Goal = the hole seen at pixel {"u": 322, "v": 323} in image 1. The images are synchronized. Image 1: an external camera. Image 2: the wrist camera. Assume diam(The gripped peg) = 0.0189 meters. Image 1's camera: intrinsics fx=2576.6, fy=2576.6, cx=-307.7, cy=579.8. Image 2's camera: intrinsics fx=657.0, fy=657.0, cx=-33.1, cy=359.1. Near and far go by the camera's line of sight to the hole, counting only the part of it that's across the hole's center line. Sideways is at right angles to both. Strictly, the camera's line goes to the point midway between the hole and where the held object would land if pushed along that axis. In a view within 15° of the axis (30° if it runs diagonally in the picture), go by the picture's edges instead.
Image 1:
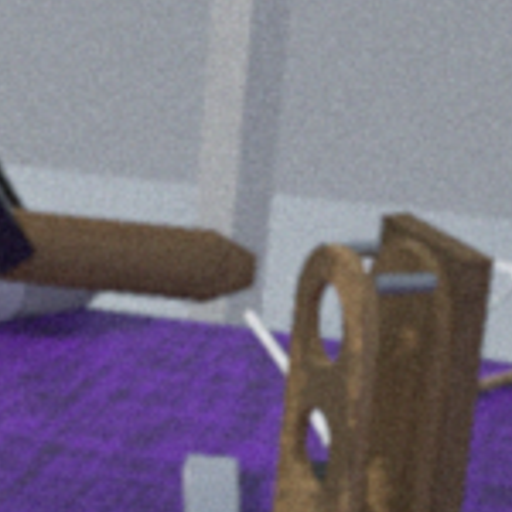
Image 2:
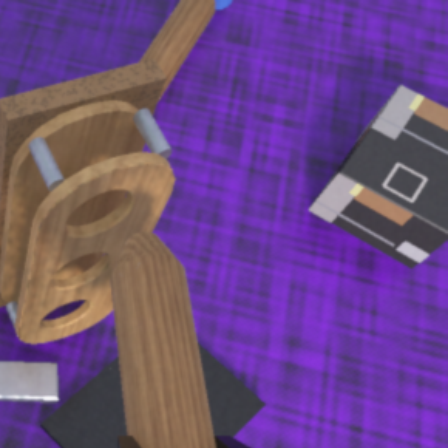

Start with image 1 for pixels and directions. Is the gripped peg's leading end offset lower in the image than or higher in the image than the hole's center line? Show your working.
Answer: Leading end at x=255, y=271, hole at x=322, y=323
Gap along the axis ≈ 20.0 mm
Pushed straight in, it lands at x=329, y=268
Its miss has a component of 54.8 px toward the top of the picture
Scale that way ≈ 3.94 px/mm
Offset = 54.8 / 3.94 = 13.9 mm
So: Higher

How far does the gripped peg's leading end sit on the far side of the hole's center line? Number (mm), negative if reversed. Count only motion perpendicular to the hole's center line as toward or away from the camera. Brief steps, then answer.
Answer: Image 1: leading end at x=255, y=271, hole at x=322, y=323
Image 2: leading end at x=142, y=241, hole at x=99, y=214
Let g be the gap along the axis, d the offset away from image 1's camera, and s the offset downward in image 1
s ≈ -13.9 mm
In image 1 it looks 16.3 mm out along the axis: 0.91 g + 0.4 d = 16.3
In image 2 it looks 6.6 mm across the axis (right is positive): -0.99 d - 0.15 s = 6.6
Solving: g = 19.9 mm, d = -4.6 mm
So: -4.6

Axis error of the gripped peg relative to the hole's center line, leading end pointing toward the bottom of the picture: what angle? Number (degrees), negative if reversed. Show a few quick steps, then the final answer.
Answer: Leading end at x=255, y=271
50 mm back along its center line: x=56, y=250
If it were straight, that would be at x=65, y=279
The difference has a component of 30.6 px toward the top of the picture
At about 4.0 px/mm, that's 30.6 / 4.0 = 7.6 mm
Its tail end leans asin(7.6 / 50) = 9° that way, so its leading end points toward the bottom of the picture
So: +9

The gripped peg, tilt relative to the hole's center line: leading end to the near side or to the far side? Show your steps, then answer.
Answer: If it were straight, the gripped peg would be seen about 68° from end-on
It's seen about 85° from end-on
Its tail end leans 85 - 68 = 17° to the far side, so its leading end points to the near side
So: Near side
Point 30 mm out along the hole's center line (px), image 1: x=211, y=328
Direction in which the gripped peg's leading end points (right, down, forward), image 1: [0.99, 0.12, -0.11]
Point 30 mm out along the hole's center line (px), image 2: x=142, y=299
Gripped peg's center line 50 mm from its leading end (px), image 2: x=167, y=417
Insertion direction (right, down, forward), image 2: [-0.33, -0.87, 0.36]
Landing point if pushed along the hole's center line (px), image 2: x=111, y=183

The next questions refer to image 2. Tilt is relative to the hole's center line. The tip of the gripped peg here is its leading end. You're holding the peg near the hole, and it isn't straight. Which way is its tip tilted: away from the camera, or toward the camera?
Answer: away

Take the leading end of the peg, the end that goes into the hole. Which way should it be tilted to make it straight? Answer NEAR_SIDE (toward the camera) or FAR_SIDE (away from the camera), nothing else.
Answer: NEAR_SIDE
